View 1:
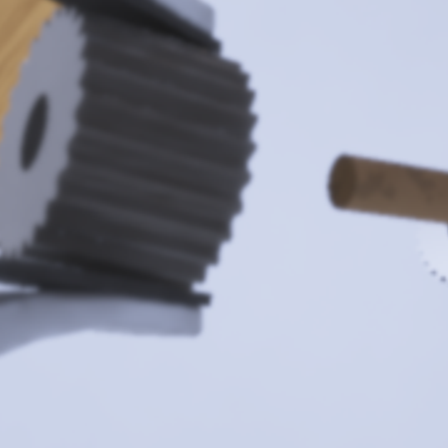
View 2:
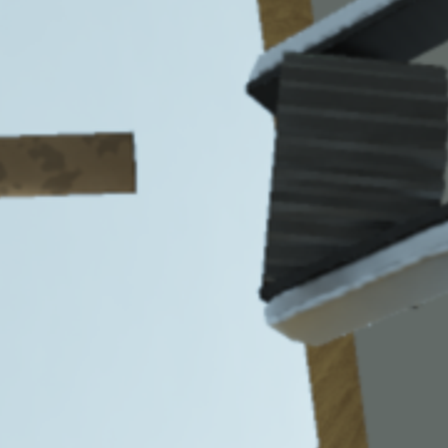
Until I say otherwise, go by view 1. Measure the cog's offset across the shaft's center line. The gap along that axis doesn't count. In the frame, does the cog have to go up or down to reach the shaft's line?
It has to go up in the frame.

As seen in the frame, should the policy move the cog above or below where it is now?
Above

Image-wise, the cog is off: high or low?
Low

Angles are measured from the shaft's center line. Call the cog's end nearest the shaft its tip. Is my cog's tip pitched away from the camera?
No.

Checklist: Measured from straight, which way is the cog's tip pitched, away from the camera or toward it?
The tip is pitched 3° toward the camera.

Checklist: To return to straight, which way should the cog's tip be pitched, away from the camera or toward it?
The tip should be pitched 3° away from the camera.

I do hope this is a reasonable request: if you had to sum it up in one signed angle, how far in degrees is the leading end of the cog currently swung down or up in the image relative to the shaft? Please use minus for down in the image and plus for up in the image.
-7°

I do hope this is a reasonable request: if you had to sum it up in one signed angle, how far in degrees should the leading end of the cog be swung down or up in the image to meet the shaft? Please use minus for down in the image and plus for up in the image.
+7°

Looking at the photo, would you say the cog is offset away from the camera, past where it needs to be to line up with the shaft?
Yes

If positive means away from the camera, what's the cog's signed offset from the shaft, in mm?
+3.6 mm

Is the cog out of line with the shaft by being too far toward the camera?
No
